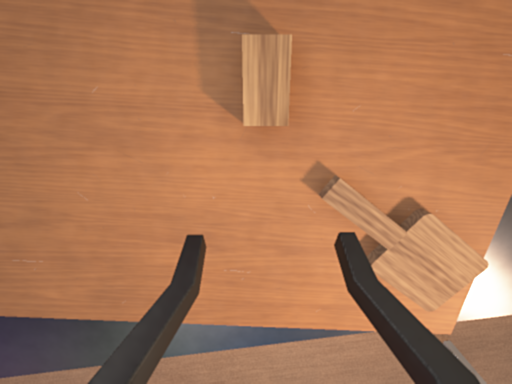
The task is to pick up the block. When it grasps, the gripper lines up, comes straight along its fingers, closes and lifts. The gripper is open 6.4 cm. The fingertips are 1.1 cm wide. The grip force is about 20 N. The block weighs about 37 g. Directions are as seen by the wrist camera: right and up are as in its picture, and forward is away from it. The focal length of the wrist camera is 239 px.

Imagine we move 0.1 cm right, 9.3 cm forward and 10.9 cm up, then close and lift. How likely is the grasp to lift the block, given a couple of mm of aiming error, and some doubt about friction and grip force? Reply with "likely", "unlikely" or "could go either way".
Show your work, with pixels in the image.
Open fingertips: (228, 95) and (301, 94)
Their height above the table: 0.7 cm
Way in: clear.
The fingers overlap it by 2.1 cm from their tips.
Width at the pads: 3.7 cm
Once gripped, the pads press on it head-on.
Weight: about 37 g
Center of mass: (265, 84)
The pads can hold that.
Answer: likely
